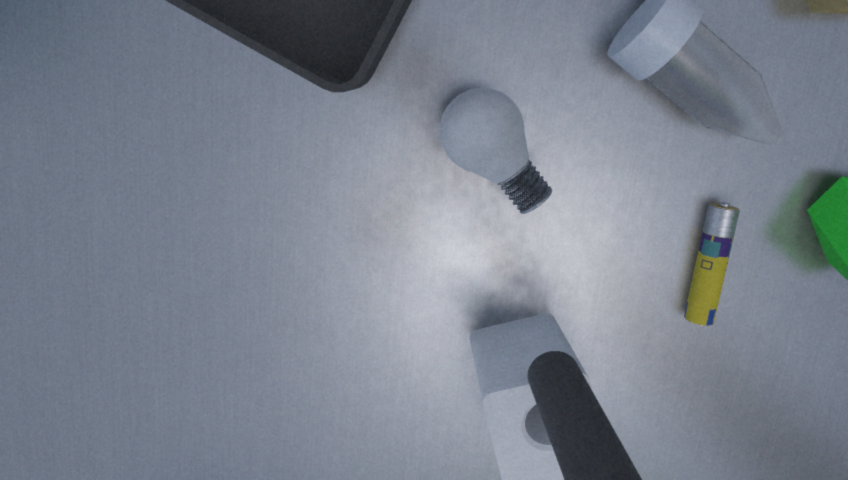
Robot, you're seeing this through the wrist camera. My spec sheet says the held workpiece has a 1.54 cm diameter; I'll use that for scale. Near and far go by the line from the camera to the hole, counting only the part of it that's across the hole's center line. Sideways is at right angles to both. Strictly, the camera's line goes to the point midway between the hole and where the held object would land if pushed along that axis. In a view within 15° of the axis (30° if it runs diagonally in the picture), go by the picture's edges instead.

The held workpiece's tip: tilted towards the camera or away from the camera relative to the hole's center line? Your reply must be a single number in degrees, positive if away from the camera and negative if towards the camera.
0

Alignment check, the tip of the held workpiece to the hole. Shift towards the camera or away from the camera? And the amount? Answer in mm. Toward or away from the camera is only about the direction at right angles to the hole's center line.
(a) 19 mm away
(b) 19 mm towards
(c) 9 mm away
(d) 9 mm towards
a

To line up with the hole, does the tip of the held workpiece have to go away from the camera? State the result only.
yes
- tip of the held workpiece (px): (553, 374)
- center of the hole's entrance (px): (551, 424)
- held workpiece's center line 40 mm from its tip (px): (589, 453)
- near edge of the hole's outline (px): (542, 403)
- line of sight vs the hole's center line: 33°
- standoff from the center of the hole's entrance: 6 mm
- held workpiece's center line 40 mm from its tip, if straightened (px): (589, 453)
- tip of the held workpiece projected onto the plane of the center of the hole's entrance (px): (549, 365)
